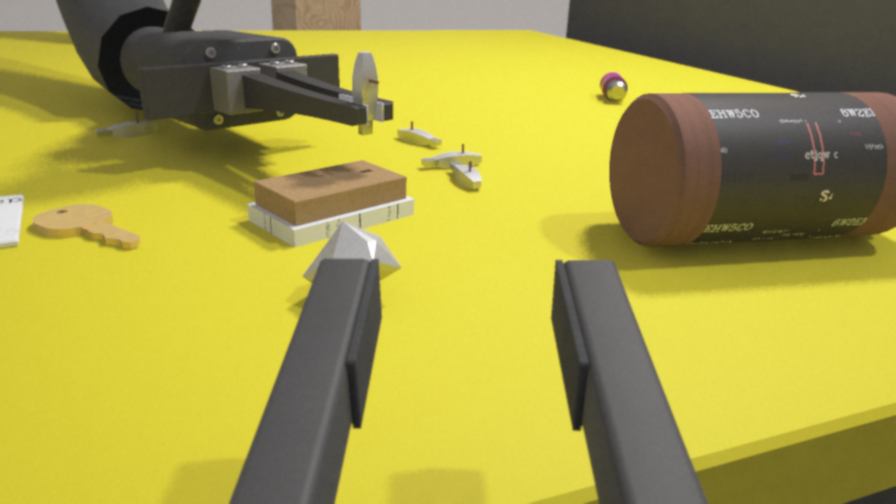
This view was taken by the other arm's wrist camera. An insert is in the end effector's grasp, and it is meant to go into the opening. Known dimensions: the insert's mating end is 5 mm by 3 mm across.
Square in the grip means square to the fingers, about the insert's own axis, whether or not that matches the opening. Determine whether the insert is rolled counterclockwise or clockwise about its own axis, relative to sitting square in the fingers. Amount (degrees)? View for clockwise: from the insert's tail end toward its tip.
Can't tell exactly from this view: somewhere between 11° clockwise and 27° counterclockwise. A closer look or another angle would help.
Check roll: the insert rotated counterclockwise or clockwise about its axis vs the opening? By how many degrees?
Hard to tell from this view: probably between 6° clockwise and 31° counterclockwise. A closer look or another angle would help.
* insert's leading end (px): (365, 134)
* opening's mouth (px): (365, 170)
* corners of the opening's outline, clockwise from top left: (357, 171), (368, 168), (373, 170), (362, 173)
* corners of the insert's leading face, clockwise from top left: (358, 134), (368, 132), (372, 134), (362, 135)
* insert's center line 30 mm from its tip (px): (364, 57)
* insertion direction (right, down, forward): [-0.04, 0.92, 0.40]
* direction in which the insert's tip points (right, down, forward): [-0.04, 0.92, 0.40]
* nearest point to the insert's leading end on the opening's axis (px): (365, 134)
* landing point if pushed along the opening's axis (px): (365, 171)
